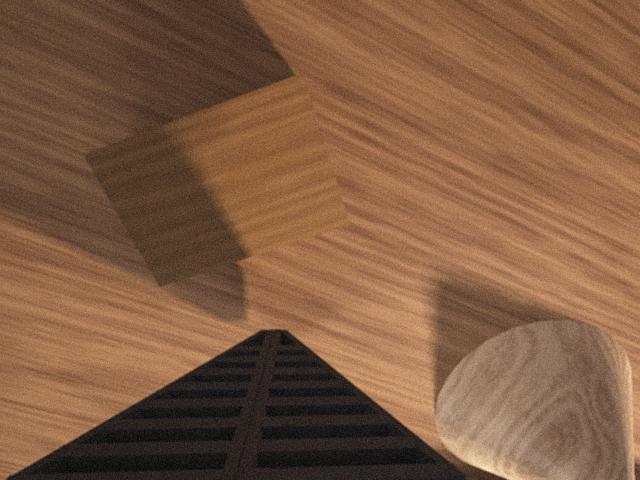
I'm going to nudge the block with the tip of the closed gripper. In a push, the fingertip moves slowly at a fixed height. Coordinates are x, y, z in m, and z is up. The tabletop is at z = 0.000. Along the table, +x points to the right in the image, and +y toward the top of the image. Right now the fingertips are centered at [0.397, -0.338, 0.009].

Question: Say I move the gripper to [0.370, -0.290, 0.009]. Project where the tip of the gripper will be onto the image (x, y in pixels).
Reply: [154, 197]

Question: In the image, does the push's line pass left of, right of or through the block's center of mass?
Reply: Left of it

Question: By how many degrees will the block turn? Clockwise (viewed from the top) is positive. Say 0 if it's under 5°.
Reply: 51

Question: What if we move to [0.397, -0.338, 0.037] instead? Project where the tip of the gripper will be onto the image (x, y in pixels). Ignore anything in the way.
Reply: [261, 438]

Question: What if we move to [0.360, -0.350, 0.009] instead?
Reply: [157, 386]

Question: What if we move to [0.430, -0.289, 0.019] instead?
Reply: [407, 197]

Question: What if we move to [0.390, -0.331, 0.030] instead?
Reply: [233, 389]
